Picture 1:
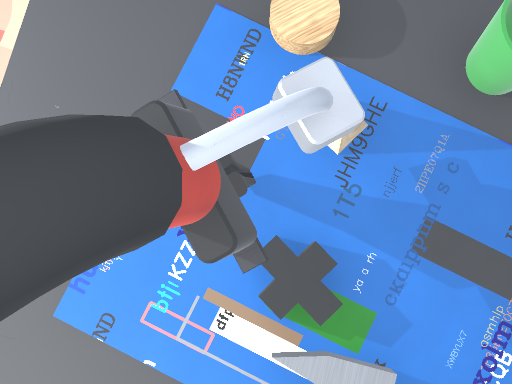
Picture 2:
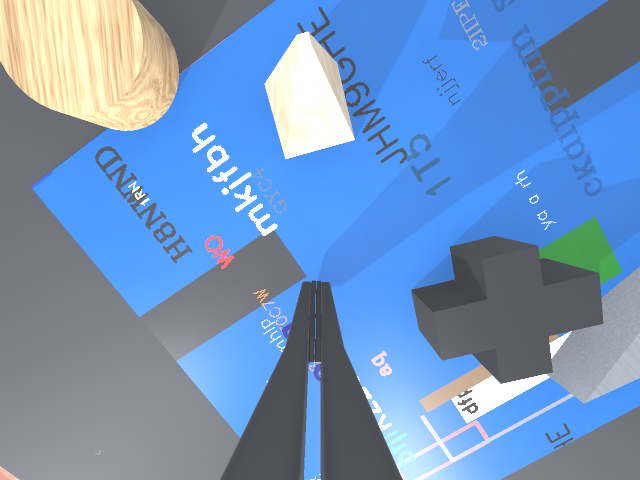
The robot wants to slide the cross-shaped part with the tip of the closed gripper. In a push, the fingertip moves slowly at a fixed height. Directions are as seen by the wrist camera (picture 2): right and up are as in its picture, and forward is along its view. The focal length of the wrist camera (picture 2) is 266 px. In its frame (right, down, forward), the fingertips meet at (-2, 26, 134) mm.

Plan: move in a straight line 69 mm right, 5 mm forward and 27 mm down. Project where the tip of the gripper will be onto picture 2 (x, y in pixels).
(447, 342)

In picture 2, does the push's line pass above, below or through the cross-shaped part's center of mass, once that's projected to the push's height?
Below it

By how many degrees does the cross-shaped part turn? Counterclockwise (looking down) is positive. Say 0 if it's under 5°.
24

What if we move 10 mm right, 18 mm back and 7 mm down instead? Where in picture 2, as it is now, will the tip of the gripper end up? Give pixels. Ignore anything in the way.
(338, 315)

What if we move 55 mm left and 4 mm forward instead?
(209, 290)

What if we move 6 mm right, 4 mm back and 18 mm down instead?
(327, 331)
